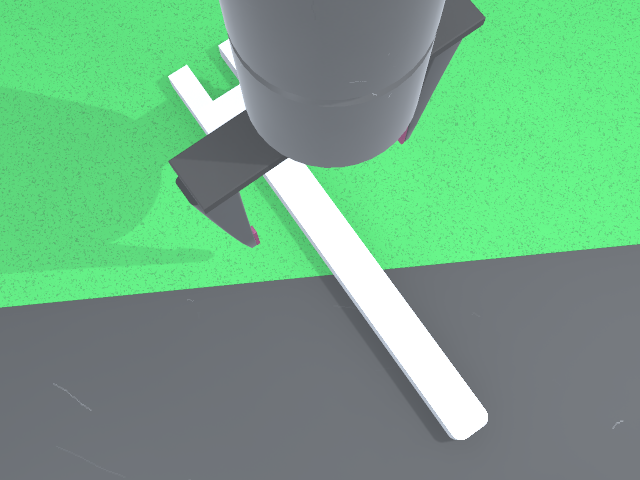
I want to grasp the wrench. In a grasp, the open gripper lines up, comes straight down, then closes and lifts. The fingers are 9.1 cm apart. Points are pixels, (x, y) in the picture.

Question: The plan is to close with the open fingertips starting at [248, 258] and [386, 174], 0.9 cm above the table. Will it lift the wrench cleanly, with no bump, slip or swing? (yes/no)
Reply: yes
